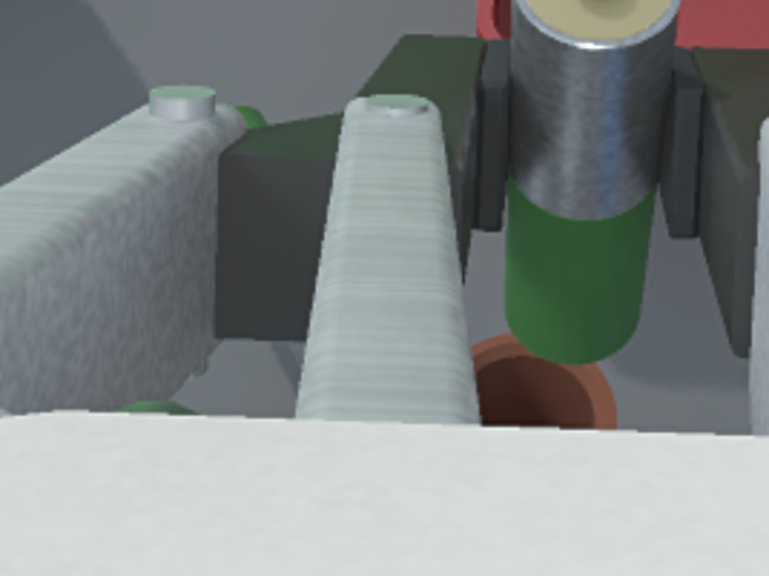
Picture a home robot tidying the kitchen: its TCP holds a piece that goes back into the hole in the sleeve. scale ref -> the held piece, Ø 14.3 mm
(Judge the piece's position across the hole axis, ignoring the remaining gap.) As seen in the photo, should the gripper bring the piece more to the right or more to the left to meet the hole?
It should bring it more to the left.
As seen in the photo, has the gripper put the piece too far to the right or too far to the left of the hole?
It has put it too far to the right.
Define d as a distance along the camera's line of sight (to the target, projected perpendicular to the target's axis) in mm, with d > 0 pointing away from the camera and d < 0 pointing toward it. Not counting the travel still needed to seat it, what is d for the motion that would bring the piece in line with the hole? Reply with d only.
2
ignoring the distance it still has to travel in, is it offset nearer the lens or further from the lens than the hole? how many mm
nearer the lens, 2 mm
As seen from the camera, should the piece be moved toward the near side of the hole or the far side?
far
